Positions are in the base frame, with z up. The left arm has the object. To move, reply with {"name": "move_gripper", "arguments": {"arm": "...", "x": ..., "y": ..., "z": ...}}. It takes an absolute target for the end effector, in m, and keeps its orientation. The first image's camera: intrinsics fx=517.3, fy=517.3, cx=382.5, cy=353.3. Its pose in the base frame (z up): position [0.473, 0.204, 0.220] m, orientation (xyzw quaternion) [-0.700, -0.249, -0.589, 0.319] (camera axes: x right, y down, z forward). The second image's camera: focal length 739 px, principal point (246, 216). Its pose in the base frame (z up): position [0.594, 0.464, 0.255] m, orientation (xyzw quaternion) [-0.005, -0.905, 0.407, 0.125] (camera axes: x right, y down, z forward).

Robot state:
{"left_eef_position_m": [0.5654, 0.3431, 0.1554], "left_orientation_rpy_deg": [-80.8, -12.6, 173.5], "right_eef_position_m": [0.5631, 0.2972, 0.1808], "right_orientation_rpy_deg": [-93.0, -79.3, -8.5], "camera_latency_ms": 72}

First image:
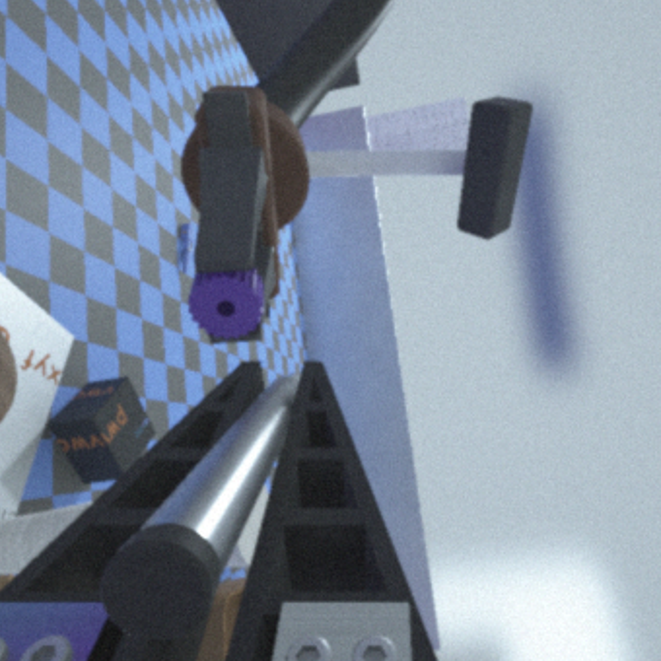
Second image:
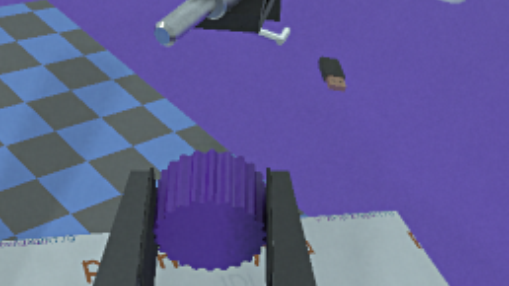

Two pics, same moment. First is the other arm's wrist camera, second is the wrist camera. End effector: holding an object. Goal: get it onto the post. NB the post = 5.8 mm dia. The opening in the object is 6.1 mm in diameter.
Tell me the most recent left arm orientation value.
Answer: [-80.8, -12.6, 173.5]
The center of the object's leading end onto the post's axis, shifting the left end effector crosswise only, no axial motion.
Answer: {"name": "move_gripper", "arguments": {"arm": "left", "x": 0.5874, "y": 0.3313, "z": 0.1751}}
